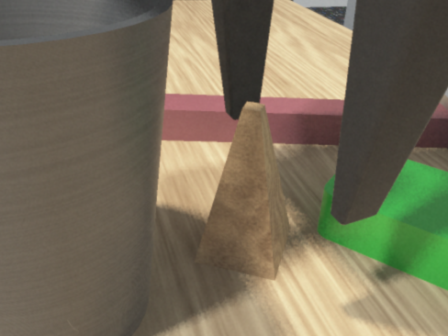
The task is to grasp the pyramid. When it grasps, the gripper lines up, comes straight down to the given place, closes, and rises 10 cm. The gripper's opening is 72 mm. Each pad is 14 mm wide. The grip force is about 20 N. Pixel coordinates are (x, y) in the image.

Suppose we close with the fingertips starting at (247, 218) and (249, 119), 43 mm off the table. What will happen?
It's held firmly, and lifts cleanly.
